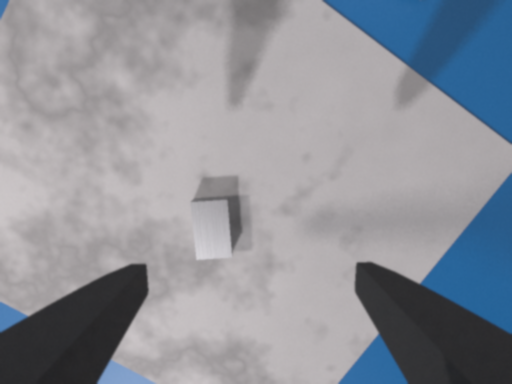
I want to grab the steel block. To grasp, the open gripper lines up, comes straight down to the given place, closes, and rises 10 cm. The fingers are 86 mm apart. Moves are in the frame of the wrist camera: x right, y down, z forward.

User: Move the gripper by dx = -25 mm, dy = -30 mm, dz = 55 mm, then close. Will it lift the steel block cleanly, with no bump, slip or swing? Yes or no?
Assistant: Yes

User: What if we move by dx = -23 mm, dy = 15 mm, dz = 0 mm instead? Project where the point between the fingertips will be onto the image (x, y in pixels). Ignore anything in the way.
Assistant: (197, 313)

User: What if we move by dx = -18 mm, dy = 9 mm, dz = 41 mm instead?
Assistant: (220, 271)

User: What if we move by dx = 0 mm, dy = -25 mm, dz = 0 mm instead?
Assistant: (252, 217)

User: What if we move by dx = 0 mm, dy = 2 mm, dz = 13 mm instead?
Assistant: (252, 272)

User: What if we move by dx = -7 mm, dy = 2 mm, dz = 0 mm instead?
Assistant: (234, 281)

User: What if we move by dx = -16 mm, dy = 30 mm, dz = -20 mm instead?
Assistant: (204, 378)

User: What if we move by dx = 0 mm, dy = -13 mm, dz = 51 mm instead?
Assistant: (253, 230)
